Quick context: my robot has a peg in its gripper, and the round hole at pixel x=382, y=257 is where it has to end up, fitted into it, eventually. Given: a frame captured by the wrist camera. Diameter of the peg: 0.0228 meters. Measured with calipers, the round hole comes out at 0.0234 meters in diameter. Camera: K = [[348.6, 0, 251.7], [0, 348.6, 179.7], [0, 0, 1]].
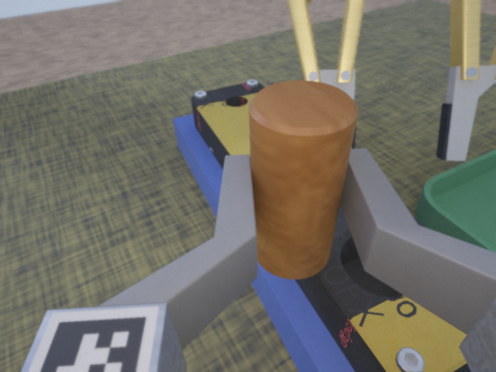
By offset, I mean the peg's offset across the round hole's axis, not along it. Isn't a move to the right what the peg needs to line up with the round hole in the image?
Yes
